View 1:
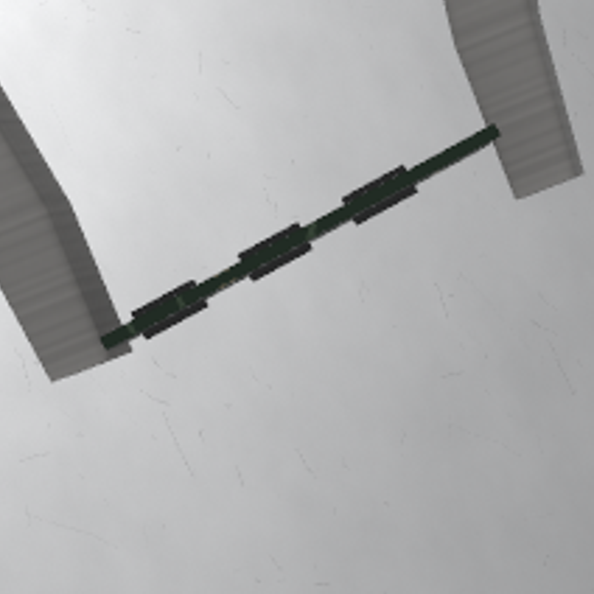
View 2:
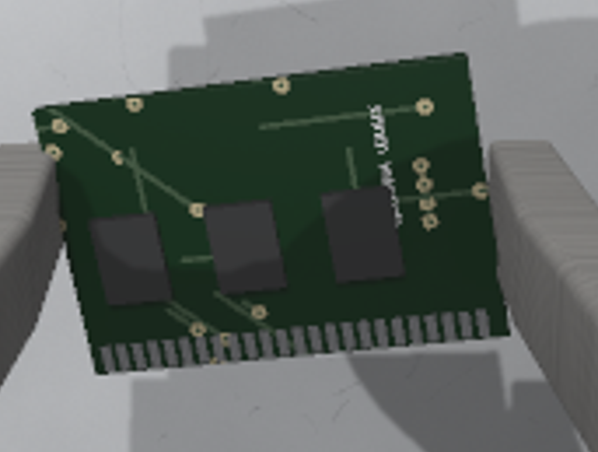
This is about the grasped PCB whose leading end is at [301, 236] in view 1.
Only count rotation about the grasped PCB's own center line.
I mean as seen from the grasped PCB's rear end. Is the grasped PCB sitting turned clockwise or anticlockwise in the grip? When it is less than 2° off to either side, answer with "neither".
Clockwise
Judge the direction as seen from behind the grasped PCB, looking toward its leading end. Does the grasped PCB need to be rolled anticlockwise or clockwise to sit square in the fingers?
Anticlockwise
